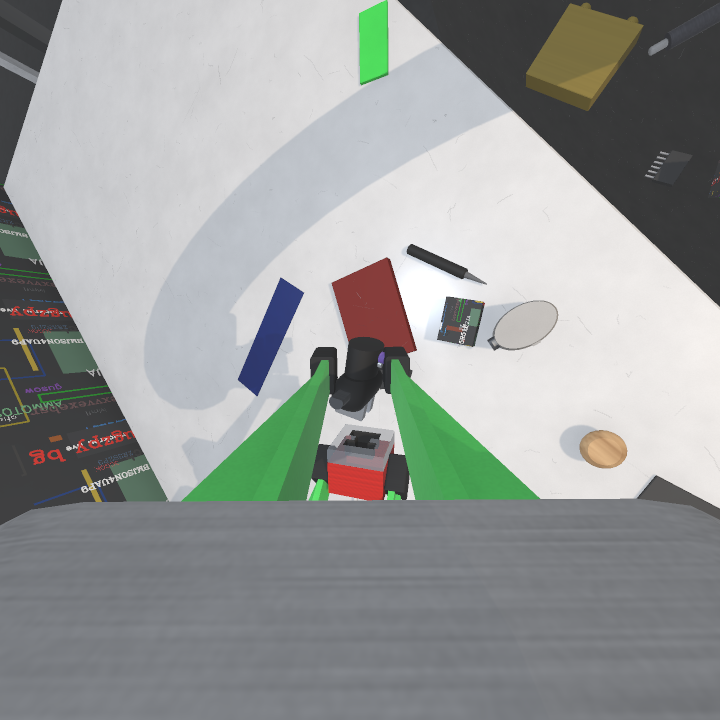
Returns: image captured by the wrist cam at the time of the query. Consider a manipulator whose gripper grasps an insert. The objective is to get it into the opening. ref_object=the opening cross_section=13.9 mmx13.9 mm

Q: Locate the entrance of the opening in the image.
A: (362, 439)

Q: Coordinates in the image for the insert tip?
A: (353, 410)

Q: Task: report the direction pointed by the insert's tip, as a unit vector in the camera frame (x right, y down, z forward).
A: [-0.17, 0.91, 0.38]

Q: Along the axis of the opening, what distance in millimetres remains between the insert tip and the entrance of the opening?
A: 17 mm

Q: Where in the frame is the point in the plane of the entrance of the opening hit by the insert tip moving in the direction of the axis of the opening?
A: (354, 443)

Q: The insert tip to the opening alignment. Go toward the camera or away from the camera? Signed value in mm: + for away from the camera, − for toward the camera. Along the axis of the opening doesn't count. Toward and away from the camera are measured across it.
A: 4

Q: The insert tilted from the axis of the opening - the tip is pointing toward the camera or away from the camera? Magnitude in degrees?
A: Away, 5 deg

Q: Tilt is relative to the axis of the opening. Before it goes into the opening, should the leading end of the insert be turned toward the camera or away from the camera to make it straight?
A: toward

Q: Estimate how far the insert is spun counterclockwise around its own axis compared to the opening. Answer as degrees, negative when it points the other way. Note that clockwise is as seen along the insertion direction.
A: -5

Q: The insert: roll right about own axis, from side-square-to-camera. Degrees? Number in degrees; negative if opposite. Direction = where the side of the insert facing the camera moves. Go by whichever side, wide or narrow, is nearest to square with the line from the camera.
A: -18

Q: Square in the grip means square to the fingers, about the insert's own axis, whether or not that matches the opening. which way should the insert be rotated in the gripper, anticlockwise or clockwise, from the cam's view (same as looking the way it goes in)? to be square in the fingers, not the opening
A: anticlockwise

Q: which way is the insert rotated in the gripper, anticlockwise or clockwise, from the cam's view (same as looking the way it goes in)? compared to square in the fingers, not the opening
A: clockwise
